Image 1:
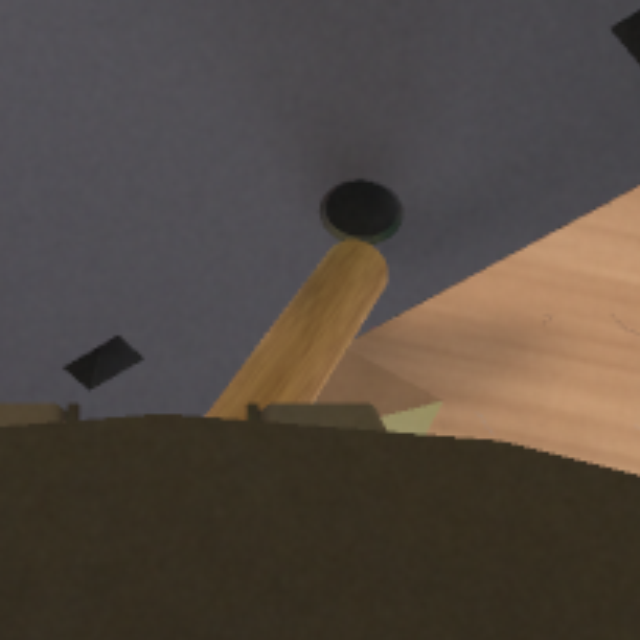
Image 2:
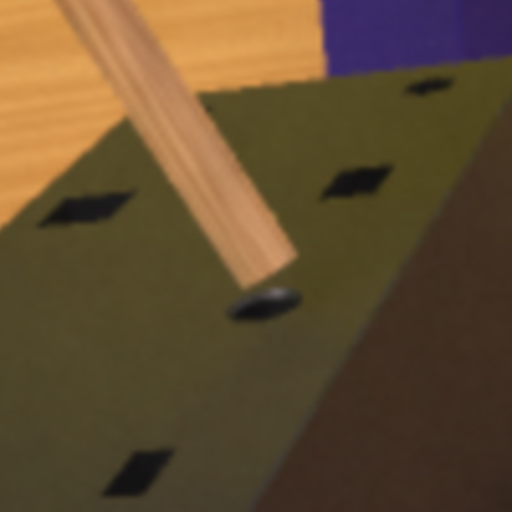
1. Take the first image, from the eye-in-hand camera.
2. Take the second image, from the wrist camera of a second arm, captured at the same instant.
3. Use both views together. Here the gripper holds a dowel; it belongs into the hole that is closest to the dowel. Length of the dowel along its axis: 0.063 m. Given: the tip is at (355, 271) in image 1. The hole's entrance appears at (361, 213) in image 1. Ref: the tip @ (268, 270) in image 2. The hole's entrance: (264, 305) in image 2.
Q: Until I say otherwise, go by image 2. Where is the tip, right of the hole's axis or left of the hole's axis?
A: Right
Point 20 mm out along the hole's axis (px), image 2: (213, 109)
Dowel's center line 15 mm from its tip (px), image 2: (180, 133)
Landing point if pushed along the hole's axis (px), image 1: (357, 240)
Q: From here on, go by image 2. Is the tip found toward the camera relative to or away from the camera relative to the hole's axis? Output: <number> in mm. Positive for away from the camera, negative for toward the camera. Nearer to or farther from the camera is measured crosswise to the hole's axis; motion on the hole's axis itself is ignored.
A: -2.9
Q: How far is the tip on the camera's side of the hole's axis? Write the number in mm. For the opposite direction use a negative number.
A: 2.9
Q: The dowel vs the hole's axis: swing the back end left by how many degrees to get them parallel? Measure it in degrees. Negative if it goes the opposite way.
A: -18
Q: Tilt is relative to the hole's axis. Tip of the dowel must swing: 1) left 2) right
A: 1
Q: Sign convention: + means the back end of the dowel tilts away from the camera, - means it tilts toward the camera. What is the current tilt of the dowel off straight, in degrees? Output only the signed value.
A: +12
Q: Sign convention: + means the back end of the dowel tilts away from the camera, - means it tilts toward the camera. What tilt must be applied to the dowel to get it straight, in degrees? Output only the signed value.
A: -12
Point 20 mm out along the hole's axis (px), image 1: (349, 363)
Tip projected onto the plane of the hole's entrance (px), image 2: (279, 313)
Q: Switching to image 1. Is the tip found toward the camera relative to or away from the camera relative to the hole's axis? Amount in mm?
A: Away, 3.2 mm
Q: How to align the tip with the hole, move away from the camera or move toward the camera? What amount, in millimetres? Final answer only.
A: Toward, 3.2 mm
